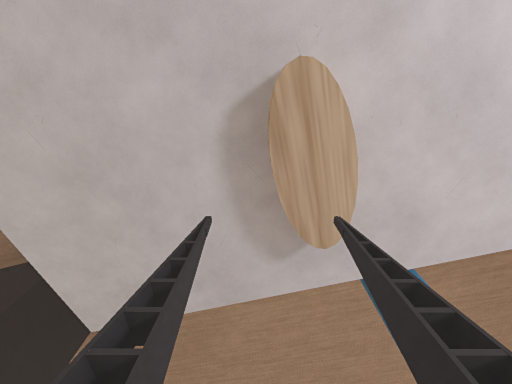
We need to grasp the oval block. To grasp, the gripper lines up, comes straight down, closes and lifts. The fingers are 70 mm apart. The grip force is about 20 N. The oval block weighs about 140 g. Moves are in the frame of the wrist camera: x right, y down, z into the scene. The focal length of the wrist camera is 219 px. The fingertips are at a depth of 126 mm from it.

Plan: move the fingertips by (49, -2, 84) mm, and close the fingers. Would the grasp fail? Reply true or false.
false

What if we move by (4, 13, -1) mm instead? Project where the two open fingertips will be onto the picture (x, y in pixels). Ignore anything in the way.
(219, 242) and (341, 242)

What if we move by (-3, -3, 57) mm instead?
(221, 207) and (305, 207)
